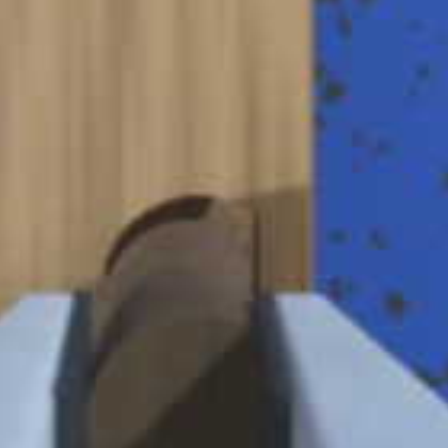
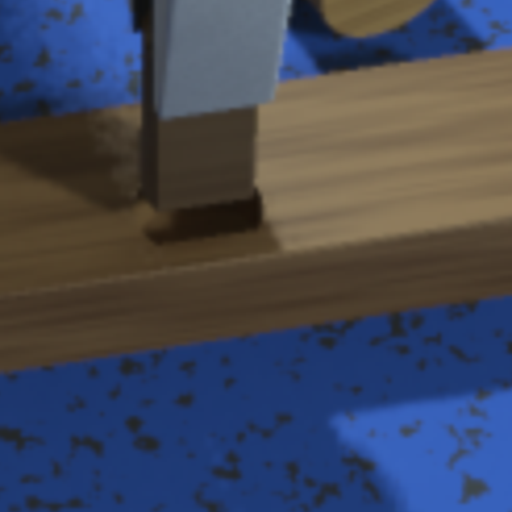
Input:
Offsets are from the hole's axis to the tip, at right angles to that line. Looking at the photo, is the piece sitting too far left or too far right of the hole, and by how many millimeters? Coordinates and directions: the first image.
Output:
Too far left, 0.8 mm
